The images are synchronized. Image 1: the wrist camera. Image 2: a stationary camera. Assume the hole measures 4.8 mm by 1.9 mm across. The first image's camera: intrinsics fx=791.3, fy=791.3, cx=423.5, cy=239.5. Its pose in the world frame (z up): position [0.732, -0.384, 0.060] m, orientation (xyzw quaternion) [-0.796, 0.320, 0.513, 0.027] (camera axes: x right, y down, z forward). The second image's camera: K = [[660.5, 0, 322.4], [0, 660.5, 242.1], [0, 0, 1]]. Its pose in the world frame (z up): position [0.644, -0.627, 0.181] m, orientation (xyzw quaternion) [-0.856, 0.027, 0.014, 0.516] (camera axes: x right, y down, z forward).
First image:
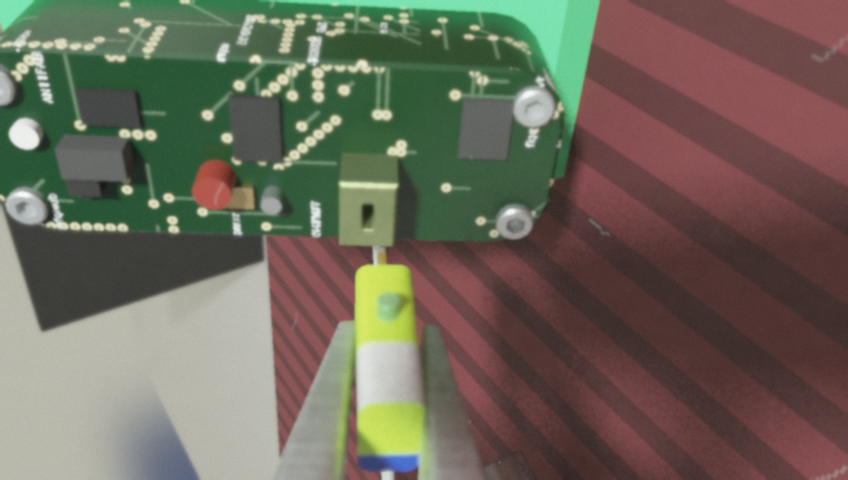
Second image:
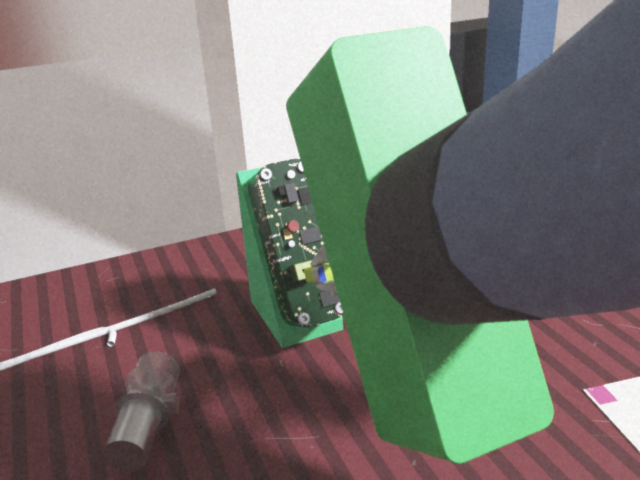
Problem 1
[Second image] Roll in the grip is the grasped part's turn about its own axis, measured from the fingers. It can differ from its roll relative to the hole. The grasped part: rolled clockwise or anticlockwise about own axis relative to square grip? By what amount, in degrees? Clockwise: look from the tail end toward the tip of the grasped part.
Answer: 0°
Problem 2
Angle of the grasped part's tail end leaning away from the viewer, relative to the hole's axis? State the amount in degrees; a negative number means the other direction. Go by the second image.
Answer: -2
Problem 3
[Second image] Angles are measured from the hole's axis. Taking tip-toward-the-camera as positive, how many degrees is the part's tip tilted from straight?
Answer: -2 degrees
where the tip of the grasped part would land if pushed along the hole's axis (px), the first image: (381, 222)
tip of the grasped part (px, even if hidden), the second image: (312, 273)
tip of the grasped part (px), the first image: (380, 262)
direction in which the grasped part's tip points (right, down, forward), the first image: [-0.08, -0.63, 0.77]
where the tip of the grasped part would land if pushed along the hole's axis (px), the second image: (306, 274)
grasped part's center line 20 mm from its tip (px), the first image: (386, 368)
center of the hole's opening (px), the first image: (367, 217)
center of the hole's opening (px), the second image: (306, 269)
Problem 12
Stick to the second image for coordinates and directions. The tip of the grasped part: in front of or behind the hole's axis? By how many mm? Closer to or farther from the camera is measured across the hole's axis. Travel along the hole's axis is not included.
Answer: in front, 1 mm
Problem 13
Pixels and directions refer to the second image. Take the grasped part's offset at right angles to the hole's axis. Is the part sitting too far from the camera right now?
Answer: No
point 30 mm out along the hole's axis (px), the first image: (362, 361)
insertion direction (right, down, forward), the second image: [-0.32, 0.11, 0.94]
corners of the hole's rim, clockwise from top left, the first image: (361, 203), (374, 204), (373, 230), (361, 229)
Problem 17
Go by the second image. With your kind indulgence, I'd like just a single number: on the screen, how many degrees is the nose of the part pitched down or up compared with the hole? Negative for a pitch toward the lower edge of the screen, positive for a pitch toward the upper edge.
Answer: +3°
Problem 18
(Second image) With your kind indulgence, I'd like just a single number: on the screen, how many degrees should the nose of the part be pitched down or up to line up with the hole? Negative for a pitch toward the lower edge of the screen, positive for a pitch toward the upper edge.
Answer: -3°
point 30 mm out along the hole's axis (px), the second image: (325, 265)
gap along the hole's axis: 10 mm
